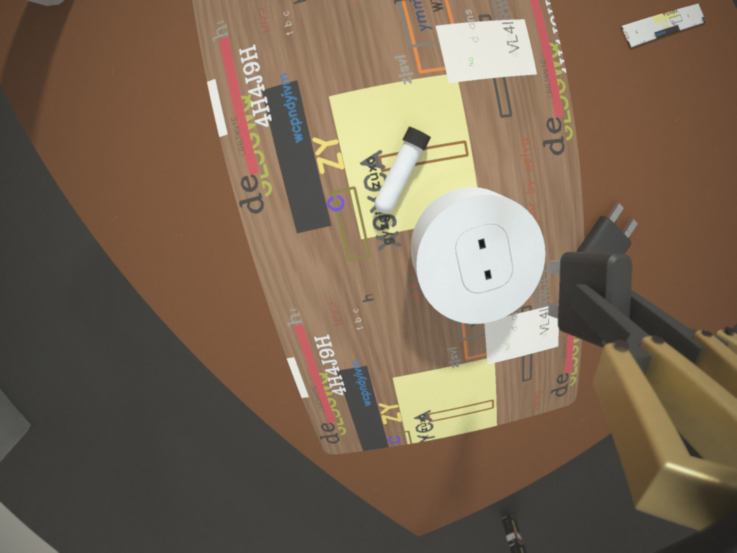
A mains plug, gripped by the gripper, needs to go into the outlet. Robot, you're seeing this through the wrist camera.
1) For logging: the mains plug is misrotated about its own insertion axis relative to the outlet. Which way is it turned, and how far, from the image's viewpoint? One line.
clockwise 17 degrees

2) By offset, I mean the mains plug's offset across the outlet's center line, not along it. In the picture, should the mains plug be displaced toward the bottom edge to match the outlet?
Yes

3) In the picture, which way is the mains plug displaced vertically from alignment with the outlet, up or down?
Up

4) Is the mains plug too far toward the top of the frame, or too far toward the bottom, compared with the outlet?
Too far toward the top

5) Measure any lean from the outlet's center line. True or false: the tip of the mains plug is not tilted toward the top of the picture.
True

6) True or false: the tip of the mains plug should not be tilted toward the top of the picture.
False

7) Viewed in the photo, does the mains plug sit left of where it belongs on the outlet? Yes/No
No

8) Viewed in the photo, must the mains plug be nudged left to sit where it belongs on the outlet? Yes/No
Yes

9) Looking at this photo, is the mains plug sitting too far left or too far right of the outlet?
It's sitting too far right.

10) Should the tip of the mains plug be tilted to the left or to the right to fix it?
The tip should be tilted to the right.

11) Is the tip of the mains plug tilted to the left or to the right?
The tip is tilted to the left.
